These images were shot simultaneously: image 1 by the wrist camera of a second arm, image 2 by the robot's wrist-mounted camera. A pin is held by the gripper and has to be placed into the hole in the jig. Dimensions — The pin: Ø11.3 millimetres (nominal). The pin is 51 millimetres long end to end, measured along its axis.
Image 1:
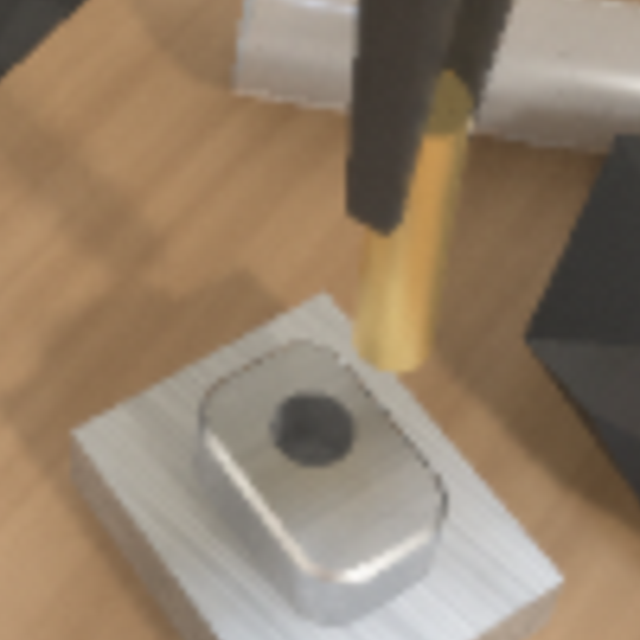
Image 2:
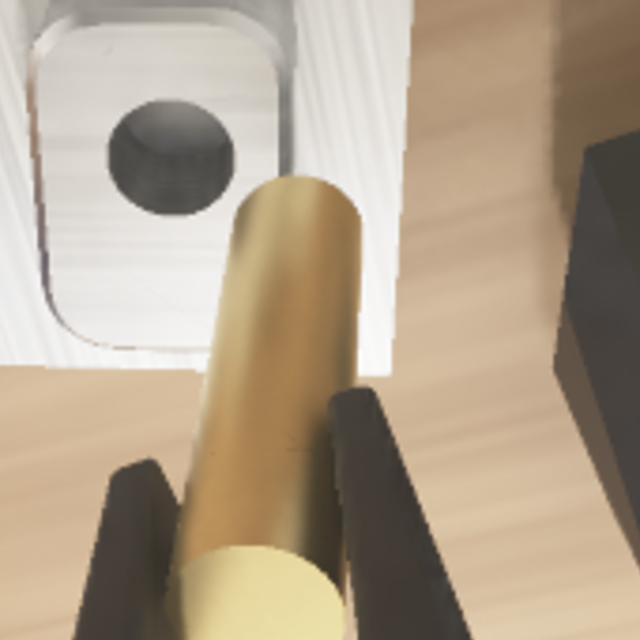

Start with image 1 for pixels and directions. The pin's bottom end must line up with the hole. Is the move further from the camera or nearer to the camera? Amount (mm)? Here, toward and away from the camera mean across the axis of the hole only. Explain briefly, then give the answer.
Image 1: tip at (392, 337), hole at (312, 429)
Image 2: tip at (297, 235), hole at (170, 159)
Let g be the gap along the axis, d the offset away from image 1's camera, and s the offset to the right in image 1
s ≈ 8.6 mm
In image 1 it looks 14.0 mm out along the axis: 0.52 g + 0.85 d - 0.02 s = 14.0
In image 2 it looks 4.2 mm out along the axis: 0.46 g - 0.74 d + 0.49 s = 4.2
Solving: g = 13.5 mm, d = 8.4 mm
So: nearer, 8.4 mm
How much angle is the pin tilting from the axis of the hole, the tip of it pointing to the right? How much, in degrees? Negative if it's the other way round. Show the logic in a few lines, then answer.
Tip at (392, 337)
30 mm back along its center line: (411, 205)
If it were straight, that would be at (418, 207)
The difference has a component of 7.9 px to the left
At about 7.88 px/mm, that's 7.9 / 7.88 = 1.0 mm
Its tail end leans asin(1.0 / 30) = 2° that way, so its tip points to the right
So: 2
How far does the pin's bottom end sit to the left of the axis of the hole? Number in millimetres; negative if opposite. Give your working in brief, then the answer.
Tip at (392, 337), hole at (312, 429)
Gap along the axis ≈ 13.5 mm
Pushed straight in, it lands at (382, 390)
Its miss has a component of 61.4 px to the right
Scale that way ≈ 7.12 px/mm
Offset = 61.4 / 7.12 = 8.6 mm
So: -8.6
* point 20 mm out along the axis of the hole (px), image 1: (325, 351)
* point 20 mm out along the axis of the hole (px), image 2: (149, 269)
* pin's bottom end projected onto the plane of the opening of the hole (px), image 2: (302, 162)
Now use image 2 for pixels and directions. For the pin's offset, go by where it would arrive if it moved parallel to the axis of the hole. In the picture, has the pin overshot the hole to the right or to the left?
It has overshot to the right.
